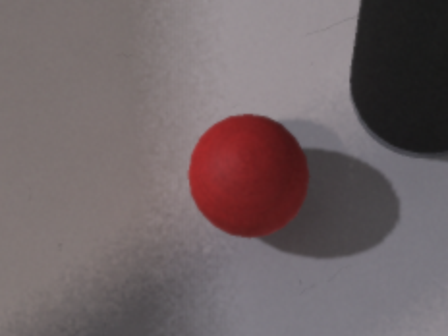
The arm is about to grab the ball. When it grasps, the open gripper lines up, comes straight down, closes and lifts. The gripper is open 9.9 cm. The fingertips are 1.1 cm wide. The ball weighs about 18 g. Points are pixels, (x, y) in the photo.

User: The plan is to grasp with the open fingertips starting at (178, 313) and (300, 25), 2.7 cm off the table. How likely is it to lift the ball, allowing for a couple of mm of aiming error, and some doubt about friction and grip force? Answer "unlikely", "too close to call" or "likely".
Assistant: too close to call
